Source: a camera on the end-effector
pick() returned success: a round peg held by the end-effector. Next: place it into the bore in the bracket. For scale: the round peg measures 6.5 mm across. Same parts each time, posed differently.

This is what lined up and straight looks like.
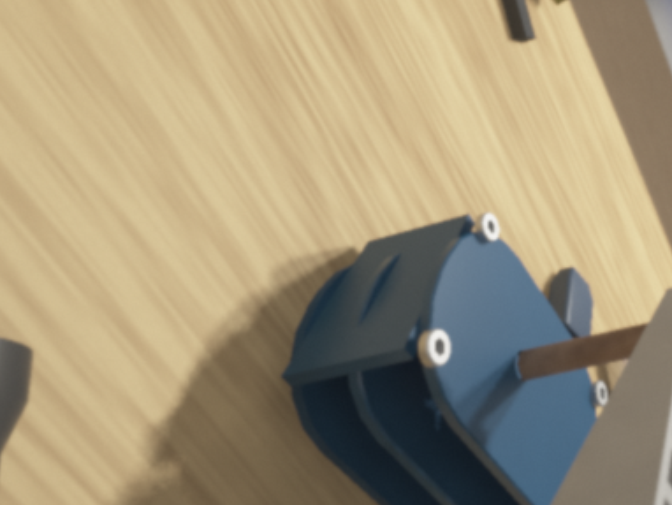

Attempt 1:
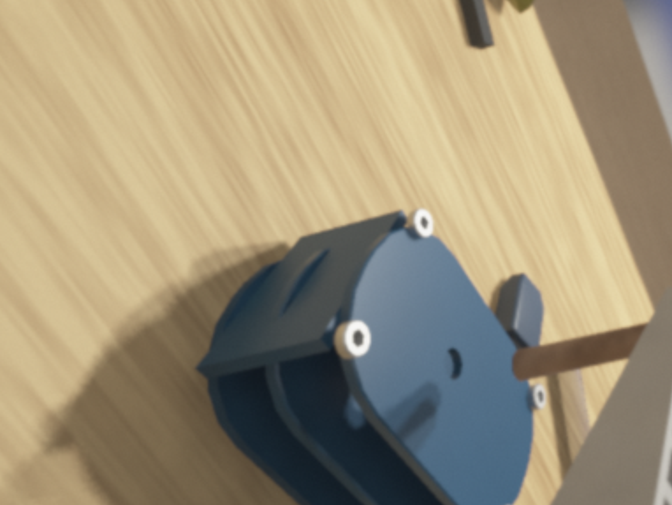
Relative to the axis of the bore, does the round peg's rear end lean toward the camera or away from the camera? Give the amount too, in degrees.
away, 3 degrees

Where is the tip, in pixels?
x=517, y=366

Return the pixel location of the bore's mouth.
x=453, y=363

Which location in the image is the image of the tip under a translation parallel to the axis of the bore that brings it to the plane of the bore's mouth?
x=457, y=378

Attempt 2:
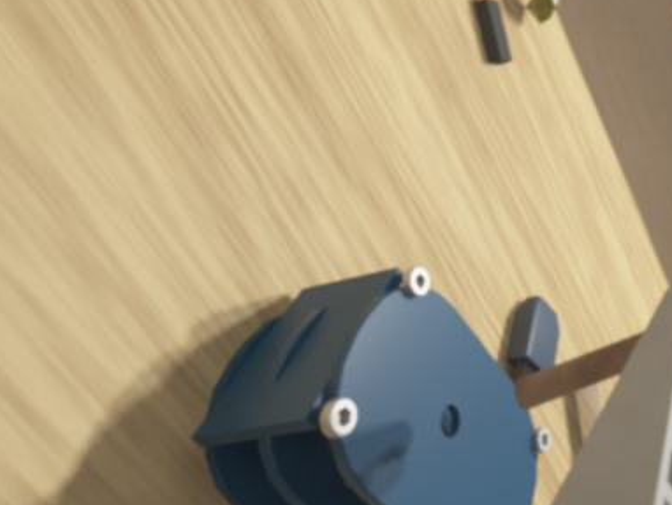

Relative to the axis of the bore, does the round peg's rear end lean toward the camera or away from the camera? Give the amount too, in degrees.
away, 10 degrees

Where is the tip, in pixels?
x=520, y=395

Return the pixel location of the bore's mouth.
x=450, y=421

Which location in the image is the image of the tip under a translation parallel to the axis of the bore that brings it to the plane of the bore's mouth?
x=442, y=408

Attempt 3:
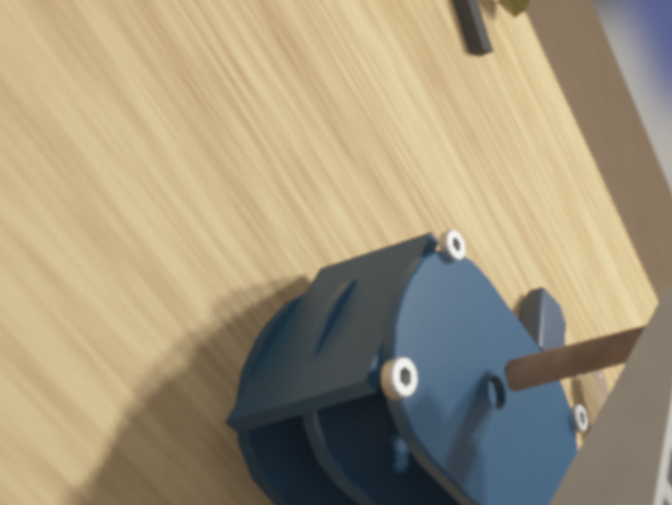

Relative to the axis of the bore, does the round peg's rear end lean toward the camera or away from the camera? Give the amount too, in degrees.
away, 12 degrees

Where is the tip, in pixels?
x=509, y=376

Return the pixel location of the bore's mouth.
x=497, y=392

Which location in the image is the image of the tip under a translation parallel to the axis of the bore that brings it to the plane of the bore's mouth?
x=495, y=380
